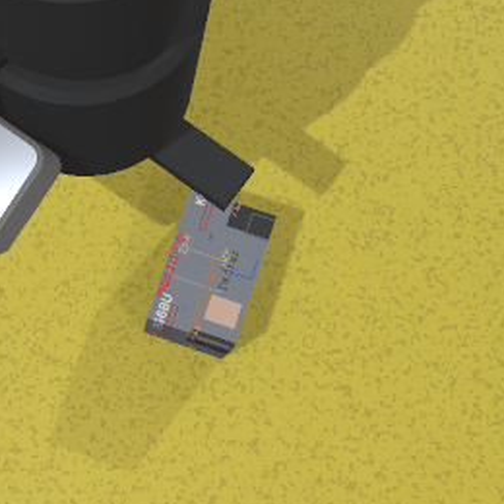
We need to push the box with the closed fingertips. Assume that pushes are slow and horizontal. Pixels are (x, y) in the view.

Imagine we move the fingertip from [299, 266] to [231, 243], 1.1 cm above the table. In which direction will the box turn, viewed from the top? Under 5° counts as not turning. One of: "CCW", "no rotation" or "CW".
CCW
